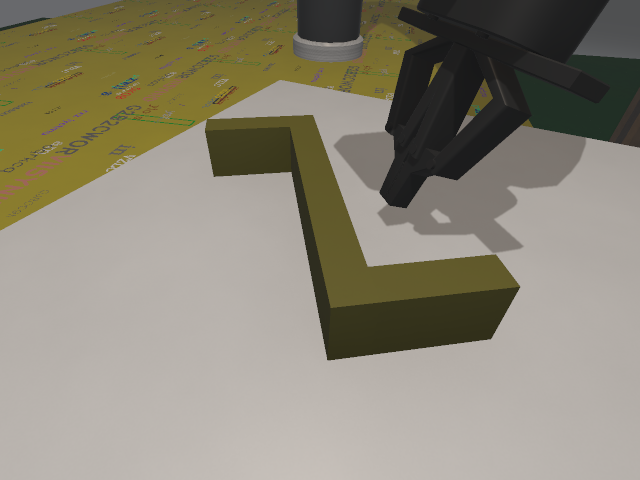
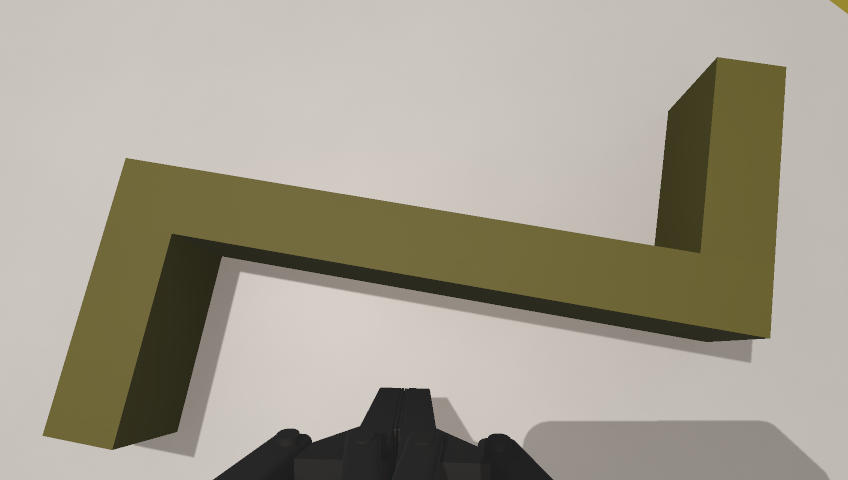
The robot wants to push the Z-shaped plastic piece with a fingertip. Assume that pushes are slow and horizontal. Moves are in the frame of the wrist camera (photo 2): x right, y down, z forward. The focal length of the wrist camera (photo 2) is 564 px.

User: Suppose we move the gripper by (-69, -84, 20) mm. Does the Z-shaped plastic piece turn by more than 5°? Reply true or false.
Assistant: true
